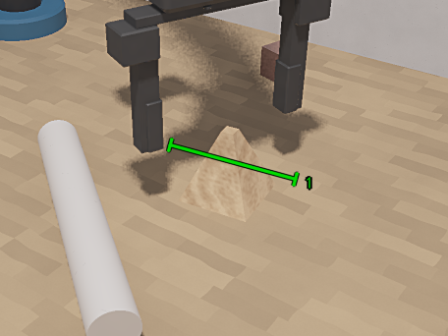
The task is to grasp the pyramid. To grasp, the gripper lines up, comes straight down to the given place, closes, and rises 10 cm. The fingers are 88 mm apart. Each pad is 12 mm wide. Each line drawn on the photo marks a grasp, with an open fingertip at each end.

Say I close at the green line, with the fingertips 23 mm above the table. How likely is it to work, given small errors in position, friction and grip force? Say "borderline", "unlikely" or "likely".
likely
